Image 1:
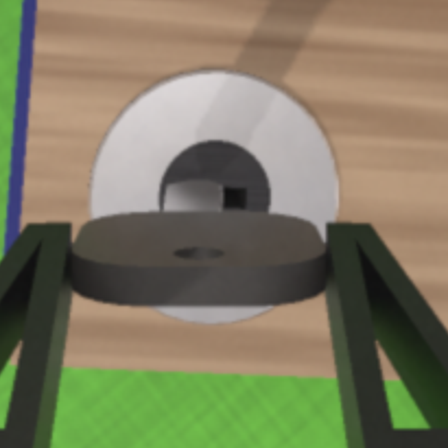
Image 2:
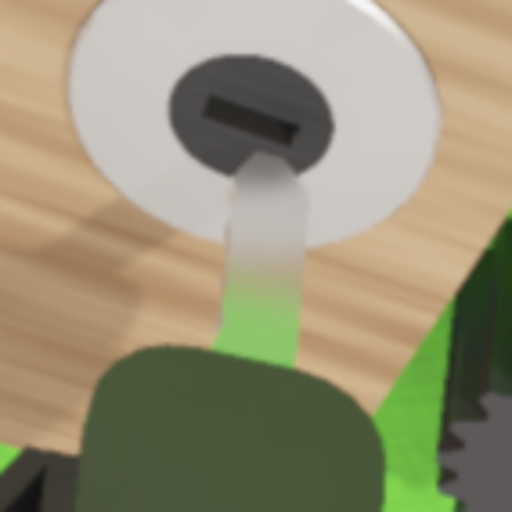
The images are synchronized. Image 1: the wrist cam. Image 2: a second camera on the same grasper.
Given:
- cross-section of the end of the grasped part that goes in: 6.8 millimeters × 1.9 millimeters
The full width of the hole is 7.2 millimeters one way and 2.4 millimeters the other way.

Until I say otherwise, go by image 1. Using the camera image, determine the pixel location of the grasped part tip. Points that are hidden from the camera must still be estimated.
(198, 189)

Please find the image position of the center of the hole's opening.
(214, 197)

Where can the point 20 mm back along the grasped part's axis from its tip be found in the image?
(198, 228)

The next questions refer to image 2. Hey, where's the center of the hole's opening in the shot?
(250, 120)

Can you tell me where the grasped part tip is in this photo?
(266, 163)

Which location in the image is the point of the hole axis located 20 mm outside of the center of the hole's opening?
(206, 320)

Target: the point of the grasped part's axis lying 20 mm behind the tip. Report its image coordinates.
(243, 374)

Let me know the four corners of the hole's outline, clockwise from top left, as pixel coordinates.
(209, 93), (300, 125), (290, 146), (200, 115)

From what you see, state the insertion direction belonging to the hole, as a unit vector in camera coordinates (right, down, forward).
[0.16, -0.82, 0.56]

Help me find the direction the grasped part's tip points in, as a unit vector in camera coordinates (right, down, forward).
[0.09, -0.84, 0.54]

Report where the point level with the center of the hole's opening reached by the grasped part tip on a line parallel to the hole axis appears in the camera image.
(271, 140)

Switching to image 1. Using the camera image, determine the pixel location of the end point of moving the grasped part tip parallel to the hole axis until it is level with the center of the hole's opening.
(197, 184)

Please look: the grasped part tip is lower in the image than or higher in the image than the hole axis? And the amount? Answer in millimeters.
1 mm higher

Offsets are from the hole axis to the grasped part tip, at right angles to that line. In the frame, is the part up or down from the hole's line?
It's up from the line in the frame.

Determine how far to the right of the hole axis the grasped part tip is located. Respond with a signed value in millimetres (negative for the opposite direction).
-2

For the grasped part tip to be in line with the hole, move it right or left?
right

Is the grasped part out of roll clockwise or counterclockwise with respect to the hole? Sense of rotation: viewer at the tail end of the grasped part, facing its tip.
counterclockwise

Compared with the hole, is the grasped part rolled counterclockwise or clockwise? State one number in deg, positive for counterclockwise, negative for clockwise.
4

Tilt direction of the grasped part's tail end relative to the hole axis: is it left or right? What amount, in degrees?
4° left

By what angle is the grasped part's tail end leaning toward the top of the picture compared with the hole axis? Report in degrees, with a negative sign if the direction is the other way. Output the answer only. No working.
1

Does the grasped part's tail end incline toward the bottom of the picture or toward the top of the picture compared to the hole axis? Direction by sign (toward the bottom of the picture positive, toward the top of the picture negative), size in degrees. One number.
-1

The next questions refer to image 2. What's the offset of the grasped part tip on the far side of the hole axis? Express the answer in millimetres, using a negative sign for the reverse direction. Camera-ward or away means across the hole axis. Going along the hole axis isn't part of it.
2

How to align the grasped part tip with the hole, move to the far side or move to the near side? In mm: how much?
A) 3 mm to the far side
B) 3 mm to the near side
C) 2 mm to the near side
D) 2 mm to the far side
C
